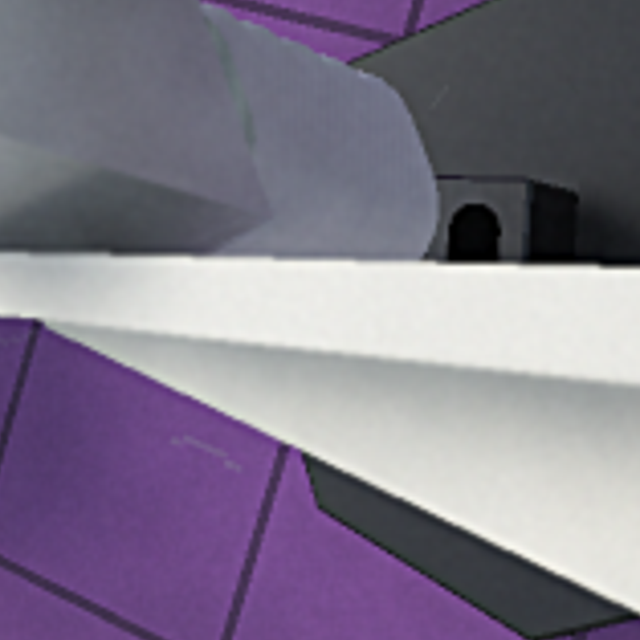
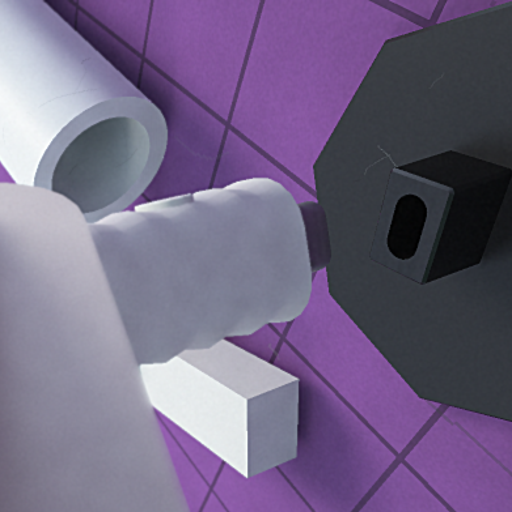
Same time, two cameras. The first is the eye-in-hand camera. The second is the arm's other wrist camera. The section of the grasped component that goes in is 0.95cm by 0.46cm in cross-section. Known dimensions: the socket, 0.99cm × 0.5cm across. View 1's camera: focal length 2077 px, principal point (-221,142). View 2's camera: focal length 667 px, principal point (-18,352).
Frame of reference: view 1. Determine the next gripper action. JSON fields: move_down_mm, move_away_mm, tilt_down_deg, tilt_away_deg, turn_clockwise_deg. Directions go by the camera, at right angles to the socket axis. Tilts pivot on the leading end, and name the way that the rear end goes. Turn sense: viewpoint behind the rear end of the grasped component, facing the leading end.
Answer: {"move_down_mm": 2.9, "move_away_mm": -1.5, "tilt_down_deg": 3, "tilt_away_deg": 1, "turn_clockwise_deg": 26}
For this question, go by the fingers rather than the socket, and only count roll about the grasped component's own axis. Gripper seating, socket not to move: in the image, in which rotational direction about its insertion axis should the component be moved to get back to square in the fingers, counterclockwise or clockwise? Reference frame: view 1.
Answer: Clockwise
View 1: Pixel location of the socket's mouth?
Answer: (472,257)
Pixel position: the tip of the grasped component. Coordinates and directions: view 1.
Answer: (383,205)
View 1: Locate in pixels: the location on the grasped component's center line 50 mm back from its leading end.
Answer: (62,96)
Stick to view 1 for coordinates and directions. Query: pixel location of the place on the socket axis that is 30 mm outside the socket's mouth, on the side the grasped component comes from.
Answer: (310,227)
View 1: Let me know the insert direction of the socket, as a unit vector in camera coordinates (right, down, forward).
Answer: [0.68, 0.12, 0.73]
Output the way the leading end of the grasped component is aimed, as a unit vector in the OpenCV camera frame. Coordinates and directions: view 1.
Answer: [0.65, 0.17, 0.74]
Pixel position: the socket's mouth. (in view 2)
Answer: (406,227)
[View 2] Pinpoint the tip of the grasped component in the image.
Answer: (315,235)
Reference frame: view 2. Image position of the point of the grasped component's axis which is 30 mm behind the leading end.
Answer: (127,291)
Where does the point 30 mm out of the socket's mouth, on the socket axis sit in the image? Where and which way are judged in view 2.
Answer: (231,287)
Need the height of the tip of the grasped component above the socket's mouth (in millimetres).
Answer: 15.8 mm
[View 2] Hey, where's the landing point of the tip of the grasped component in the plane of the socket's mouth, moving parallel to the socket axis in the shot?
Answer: (405,204)
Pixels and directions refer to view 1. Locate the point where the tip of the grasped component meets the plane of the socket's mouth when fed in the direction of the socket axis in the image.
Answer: (463,222)
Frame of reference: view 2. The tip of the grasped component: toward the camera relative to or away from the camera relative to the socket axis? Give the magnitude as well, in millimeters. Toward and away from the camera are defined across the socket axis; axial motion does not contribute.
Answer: Toward, 1.1 mm
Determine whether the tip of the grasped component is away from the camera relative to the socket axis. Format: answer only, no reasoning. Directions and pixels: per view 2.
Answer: No
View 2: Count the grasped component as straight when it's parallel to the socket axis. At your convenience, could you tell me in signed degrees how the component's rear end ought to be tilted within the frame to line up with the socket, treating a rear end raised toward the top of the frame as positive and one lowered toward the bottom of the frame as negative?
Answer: -2°
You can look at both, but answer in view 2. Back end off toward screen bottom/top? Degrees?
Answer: Toward screen top, 2°
